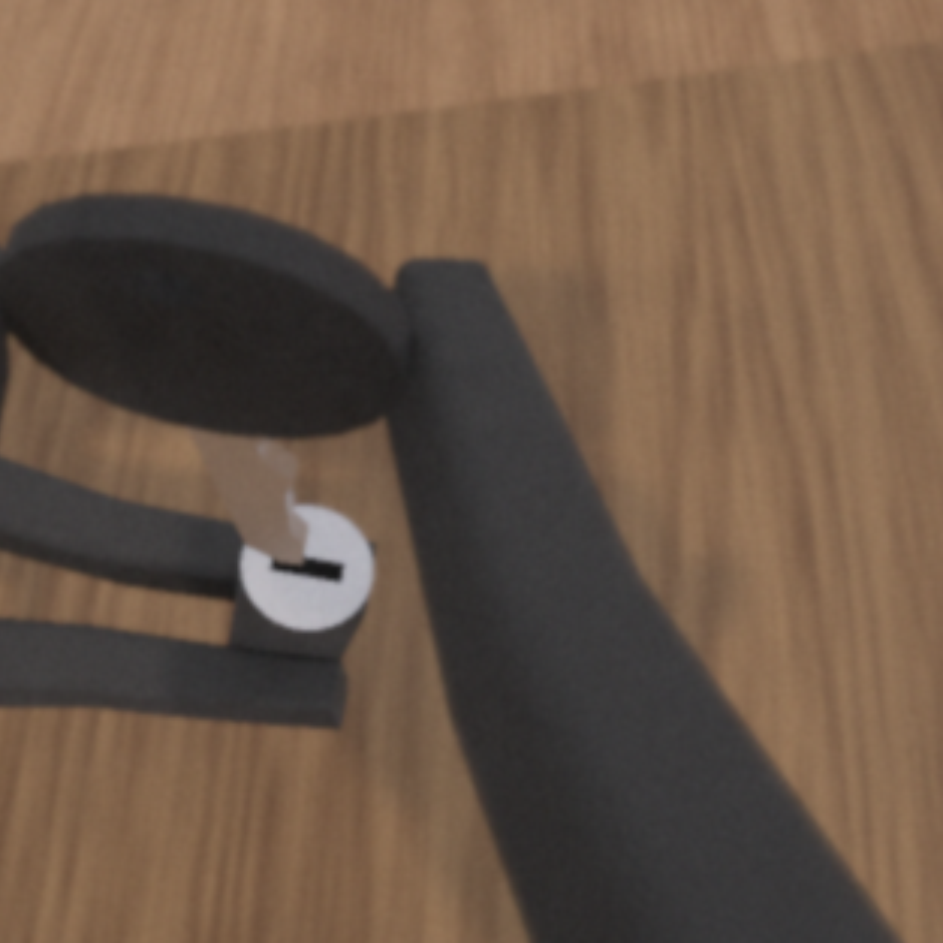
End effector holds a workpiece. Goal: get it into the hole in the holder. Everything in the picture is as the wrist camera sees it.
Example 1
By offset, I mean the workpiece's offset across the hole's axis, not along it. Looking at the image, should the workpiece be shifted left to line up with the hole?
No
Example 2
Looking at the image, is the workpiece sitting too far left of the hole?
Yes
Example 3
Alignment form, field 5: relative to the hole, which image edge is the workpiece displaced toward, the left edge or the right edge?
Left edge
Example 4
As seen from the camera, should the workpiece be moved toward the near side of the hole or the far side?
far
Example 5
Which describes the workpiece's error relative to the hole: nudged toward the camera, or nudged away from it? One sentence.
It's nudged toward the camera.
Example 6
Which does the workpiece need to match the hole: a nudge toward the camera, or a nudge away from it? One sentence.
It needs a nudge away from the camera.
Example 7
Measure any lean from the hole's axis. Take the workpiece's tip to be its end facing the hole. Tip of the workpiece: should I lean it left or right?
Left.
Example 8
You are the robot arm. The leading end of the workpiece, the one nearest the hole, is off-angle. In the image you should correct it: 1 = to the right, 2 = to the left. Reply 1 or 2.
2
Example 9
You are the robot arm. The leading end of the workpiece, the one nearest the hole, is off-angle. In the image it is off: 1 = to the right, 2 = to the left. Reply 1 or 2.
1
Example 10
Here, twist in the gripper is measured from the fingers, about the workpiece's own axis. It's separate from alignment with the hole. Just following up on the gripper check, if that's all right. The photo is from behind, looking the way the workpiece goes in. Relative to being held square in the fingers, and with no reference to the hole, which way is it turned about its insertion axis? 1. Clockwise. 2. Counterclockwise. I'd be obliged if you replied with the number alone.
1
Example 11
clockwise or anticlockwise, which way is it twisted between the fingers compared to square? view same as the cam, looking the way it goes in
clockwise
